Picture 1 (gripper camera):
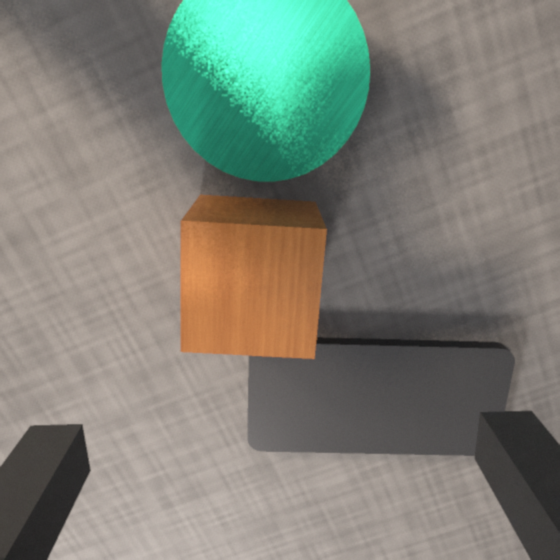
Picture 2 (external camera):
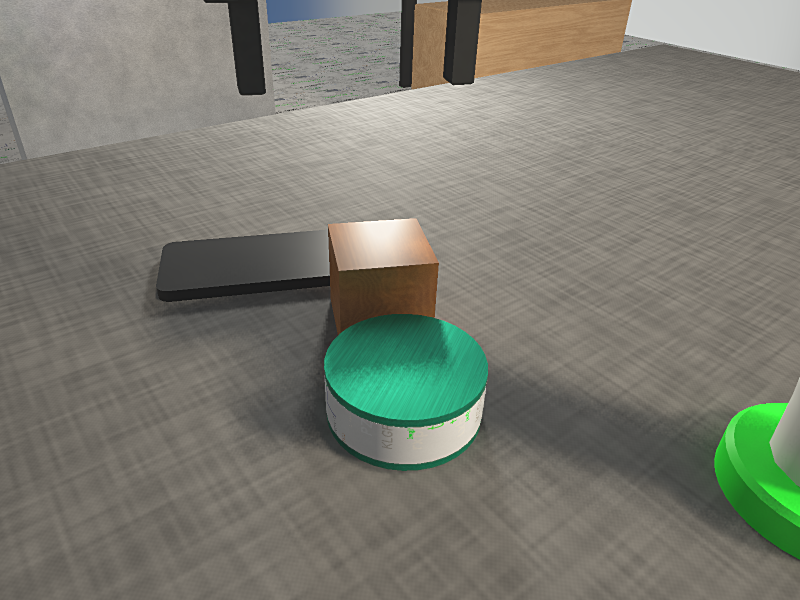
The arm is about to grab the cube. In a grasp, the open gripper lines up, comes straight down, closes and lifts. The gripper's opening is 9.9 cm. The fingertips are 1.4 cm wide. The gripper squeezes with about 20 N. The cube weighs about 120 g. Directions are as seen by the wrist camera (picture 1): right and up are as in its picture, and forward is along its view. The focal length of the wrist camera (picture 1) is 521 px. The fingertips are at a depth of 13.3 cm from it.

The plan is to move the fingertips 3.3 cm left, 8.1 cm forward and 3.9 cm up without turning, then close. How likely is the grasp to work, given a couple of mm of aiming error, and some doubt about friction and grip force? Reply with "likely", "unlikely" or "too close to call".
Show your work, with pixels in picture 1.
Open fingertips: (81, 287) and (322, 280)
Their height above the table: 6.1 cm
Way in: clear.
Between the pads: nothing. They close 0.3 cm short of it.
Answer: unlikely

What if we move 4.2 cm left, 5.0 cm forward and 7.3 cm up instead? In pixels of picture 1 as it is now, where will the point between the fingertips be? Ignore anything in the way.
(163, 187)
